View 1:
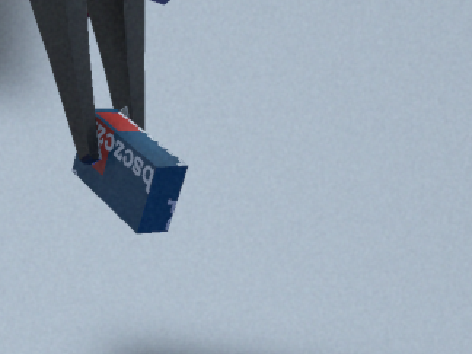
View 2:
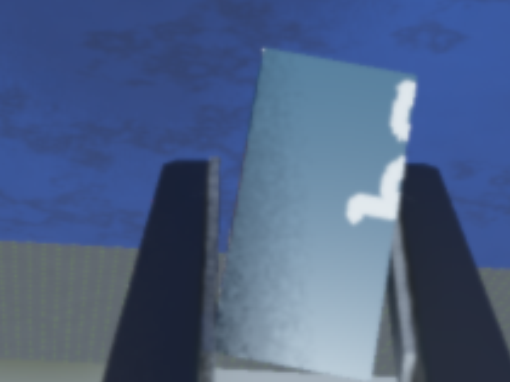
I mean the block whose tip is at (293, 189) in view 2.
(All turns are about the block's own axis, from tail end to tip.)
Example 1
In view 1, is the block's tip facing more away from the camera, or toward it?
toward
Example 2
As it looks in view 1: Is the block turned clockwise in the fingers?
no
